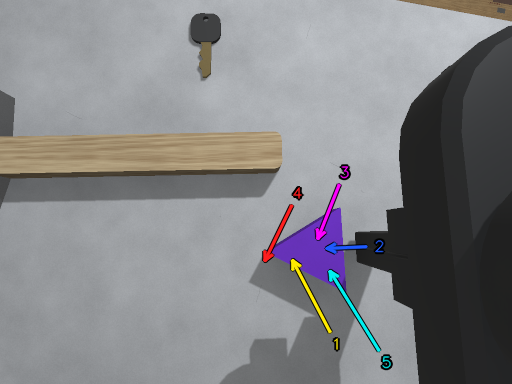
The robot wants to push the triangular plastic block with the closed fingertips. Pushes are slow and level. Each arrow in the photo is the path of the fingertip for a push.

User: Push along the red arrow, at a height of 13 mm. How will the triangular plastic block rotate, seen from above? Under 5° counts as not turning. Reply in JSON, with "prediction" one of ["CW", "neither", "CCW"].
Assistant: {"prediction": "CCW"}
